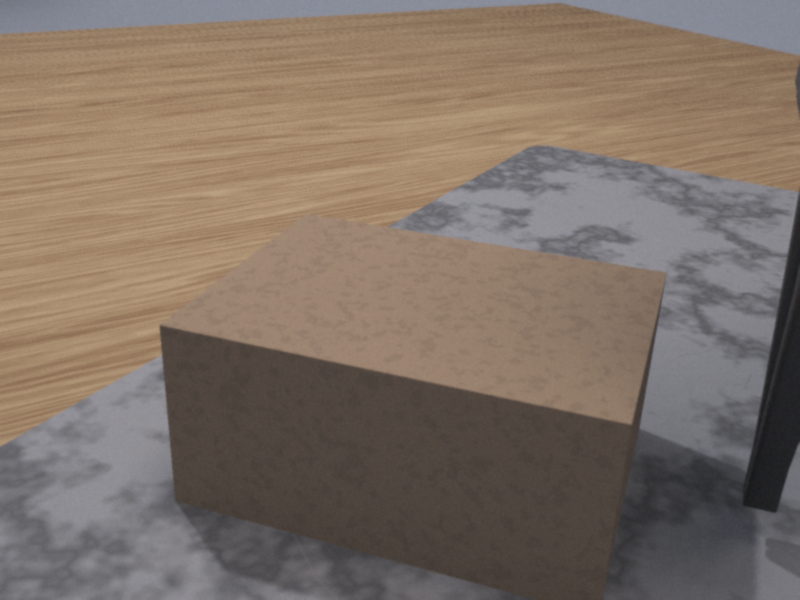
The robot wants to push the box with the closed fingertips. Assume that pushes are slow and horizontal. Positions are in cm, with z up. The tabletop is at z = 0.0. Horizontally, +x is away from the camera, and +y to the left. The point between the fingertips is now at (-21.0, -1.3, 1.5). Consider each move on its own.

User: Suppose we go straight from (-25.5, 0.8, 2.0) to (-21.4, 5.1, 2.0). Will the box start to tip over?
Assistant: No

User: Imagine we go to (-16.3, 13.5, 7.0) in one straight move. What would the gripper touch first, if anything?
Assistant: The box

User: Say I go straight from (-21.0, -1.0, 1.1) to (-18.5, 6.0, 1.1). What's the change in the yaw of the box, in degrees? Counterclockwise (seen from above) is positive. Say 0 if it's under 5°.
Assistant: 0

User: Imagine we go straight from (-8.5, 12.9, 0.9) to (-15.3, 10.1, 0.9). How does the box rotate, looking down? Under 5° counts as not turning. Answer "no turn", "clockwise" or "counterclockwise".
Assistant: counterclockwise

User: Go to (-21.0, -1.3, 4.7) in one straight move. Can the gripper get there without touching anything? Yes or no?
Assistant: Yes

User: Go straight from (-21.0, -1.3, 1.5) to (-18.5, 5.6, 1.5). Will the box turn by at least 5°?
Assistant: No.

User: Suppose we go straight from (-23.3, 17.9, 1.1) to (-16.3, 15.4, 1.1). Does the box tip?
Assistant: No

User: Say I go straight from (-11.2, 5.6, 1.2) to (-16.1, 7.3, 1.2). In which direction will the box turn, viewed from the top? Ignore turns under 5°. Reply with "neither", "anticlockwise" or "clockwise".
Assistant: clockwise

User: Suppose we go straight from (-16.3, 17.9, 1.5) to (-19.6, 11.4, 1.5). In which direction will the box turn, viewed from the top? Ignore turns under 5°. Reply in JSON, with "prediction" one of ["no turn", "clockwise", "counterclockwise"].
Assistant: {"prediction": "counterclockwise"}

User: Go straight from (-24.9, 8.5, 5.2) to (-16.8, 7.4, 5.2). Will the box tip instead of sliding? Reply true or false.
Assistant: false

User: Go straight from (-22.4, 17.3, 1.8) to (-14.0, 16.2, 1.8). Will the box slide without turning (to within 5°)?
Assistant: No.

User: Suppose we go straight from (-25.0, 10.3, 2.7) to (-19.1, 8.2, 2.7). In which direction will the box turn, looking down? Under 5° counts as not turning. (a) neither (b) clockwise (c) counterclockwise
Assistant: c

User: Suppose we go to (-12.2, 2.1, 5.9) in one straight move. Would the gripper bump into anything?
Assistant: Yes

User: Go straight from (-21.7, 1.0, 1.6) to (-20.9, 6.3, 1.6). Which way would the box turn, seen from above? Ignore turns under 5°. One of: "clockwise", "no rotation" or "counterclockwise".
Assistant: clockwise
